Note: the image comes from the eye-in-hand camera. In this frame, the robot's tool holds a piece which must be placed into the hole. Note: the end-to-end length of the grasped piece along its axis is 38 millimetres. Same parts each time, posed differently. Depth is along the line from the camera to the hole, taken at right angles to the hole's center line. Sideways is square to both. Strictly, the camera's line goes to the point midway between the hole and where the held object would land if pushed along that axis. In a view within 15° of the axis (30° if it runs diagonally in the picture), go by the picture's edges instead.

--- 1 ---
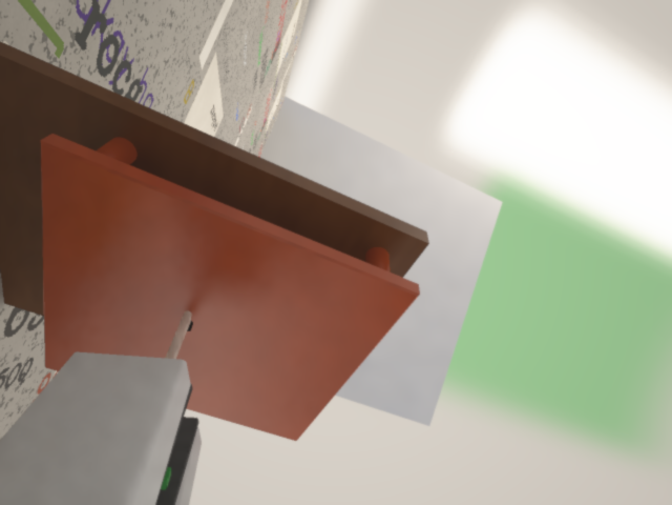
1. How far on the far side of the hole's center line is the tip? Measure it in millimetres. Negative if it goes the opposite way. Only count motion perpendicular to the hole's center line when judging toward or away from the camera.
-2.8
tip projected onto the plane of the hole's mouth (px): [188, 315]
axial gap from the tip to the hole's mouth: 0.2 mm

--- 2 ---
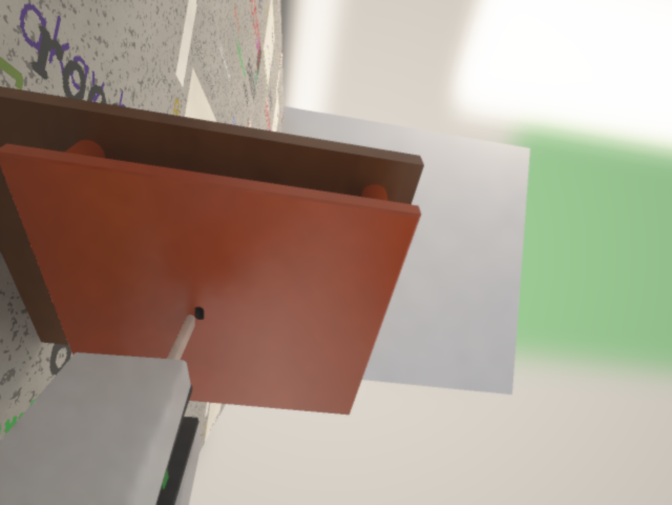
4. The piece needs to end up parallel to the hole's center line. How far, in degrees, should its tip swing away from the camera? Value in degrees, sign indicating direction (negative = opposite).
-1
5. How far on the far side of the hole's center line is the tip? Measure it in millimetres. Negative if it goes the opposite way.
2.5
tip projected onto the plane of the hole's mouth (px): [191, 319]
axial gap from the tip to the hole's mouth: 0.2 mm
